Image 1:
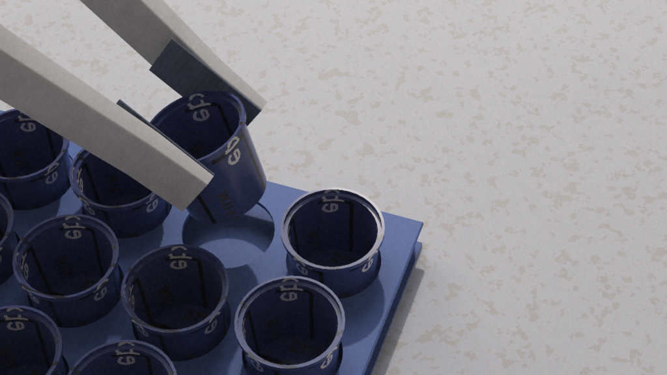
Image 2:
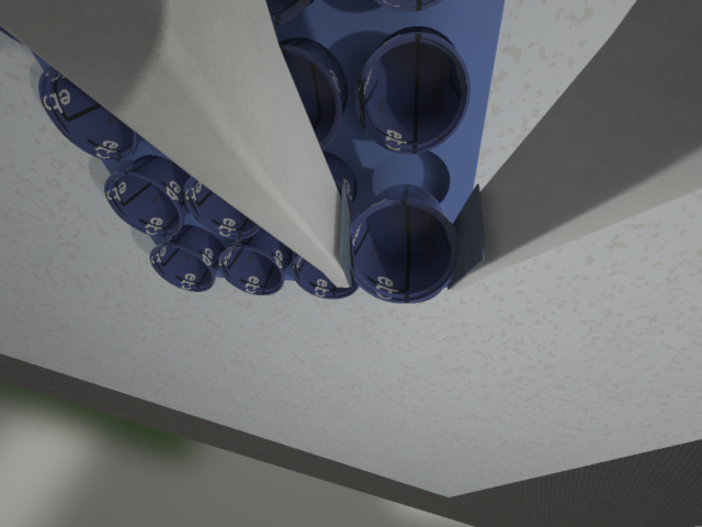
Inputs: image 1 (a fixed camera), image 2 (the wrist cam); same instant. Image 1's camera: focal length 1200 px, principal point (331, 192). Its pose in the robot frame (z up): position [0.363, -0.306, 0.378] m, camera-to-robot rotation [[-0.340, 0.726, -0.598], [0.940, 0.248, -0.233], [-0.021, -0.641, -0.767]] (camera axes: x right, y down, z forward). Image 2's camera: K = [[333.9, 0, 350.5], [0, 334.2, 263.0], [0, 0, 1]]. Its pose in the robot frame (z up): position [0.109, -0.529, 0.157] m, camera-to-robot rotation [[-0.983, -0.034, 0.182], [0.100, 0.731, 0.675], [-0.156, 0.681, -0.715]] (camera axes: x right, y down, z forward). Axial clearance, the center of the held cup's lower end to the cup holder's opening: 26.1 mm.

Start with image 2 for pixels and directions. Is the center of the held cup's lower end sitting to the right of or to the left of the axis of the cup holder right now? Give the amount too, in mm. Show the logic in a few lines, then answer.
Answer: Leading end at (404, 221), cup holder at (410, 184)
Gap along the axis ≈ 26.1 mm
Pushed straight in, it lands at (406, 188)
Its miss has a component of 3.4 px to the left
Scale that way ≈ 2.15 px/mm
Offset = 3.4 / 2.15 = 1.6 mm
=> 1.6 mm left

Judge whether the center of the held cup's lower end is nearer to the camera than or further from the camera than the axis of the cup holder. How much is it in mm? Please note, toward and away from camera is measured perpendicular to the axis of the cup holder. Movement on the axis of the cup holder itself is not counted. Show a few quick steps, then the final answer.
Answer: Image 2: leading end at (404, 221), cup holder at (410, 184)
Image 1: leading end at (226, 191), cup holder at (228, 230)
Let g be the gap along the axis, d the offset away from image 2's camera, and s the offset to the right in image 2
s ≈ -1.6 mm
In image 2 it looks 15.2 mm out along the axis: 0.5 g + 0.87 d + 0.01 s = 15.2
In image 1 it looks 14.2 mm out along the axis: 0.62 g - 0.41 d + 0.67 s = 14.2
Solving: g = 26.2 mm, d = 2.4 mm
=> 2.4 mm further

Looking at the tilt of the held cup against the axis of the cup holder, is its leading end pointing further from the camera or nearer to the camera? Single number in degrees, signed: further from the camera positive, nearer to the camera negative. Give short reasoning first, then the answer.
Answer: If it were straight, the held cup would be seen about 36° from end-on
It's seen about 19° from end-on
Its tail end leans 36 - 19 = 17° nearer to the camera, so its leading end points further from the camera
=> 17

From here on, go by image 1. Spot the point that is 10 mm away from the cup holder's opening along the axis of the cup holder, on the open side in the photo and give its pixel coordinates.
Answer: (225, 214)

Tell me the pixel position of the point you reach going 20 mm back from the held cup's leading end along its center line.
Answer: (206, 153)

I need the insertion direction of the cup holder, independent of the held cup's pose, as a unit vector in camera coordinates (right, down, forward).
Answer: [0.02, 0.64, 0.77]

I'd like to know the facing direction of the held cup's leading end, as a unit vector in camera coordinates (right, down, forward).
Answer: [0.29, 0.68, 0.67]

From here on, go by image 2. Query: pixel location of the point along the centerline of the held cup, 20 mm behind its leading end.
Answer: (402, 239)

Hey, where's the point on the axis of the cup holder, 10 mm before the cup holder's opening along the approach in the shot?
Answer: (409, 195)

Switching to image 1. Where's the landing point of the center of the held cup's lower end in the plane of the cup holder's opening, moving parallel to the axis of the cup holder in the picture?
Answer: (232, 235)

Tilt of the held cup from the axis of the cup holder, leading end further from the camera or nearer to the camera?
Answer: Nearer

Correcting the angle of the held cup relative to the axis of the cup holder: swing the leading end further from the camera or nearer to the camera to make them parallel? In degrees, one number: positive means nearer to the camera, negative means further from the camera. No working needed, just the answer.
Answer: -8
